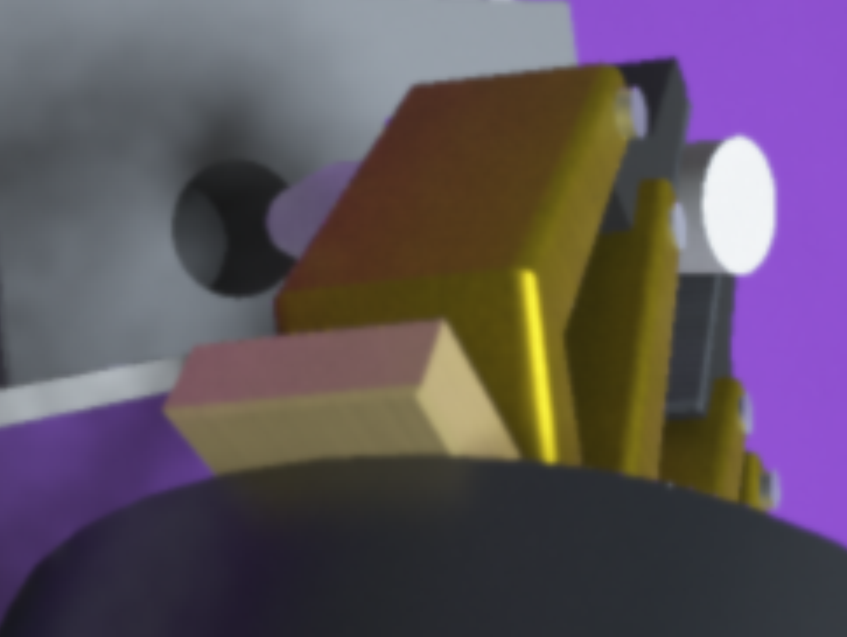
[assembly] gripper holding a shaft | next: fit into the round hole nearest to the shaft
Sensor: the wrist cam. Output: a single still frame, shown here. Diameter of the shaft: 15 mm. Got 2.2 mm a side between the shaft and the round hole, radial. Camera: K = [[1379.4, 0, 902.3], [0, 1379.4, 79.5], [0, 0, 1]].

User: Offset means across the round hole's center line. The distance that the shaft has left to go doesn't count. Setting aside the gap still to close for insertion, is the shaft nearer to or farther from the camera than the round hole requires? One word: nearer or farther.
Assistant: nearer
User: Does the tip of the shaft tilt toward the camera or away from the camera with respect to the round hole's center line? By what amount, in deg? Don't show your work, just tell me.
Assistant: 8° toward
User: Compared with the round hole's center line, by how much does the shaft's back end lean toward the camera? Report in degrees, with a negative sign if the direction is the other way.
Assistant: -8
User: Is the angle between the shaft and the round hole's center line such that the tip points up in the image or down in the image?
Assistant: Up
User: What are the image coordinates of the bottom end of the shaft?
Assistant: (294, 220)
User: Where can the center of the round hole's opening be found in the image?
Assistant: (240, 228)
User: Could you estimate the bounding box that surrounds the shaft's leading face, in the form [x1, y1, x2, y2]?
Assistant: [268, 188, 319, 252]
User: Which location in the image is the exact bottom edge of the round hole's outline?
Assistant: (252, 296)
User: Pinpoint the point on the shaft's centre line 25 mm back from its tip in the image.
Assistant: (440, 215)
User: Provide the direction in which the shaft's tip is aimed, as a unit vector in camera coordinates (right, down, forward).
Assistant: [-0.91, 0.07, 0.41]
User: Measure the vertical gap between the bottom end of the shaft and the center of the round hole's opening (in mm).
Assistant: 14.5
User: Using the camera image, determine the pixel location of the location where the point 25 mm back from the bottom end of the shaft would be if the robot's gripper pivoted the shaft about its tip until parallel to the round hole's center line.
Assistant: (416, 197)
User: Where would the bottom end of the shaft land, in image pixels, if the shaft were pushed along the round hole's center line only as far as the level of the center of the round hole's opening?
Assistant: (231, 232)
